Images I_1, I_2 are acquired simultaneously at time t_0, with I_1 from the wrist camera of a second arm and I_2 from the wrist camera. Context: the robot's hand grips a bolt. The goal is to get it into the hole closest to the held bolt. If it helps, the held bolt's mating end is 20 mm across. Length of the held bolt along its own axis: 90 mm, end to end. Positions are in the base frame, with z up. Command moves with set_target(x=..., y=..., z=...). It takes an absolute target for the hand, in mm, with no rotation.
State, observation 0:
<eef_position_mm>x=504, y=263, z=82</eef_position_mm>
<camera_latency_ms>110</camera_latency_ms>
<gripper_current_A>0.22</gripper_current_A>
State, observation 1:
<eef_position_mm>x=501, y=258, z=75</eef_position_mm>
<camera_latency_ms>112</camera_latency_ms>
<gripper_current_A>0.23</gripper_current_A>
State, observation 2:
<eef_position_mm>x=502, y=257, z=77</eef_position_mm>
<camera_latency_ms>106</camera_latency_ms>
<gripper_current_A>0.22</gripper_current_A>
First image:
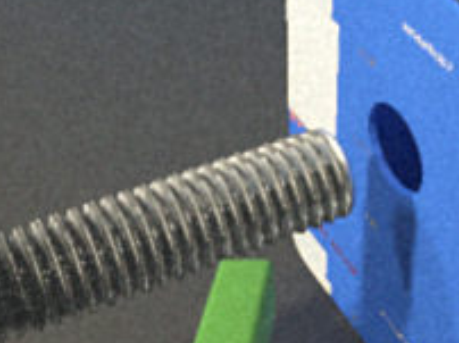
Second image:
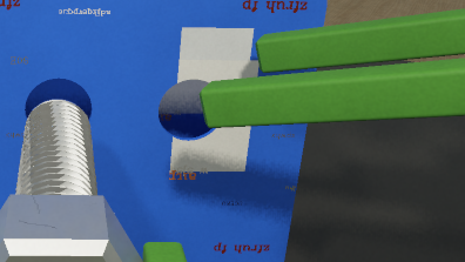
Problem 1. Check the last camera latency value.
106 ms
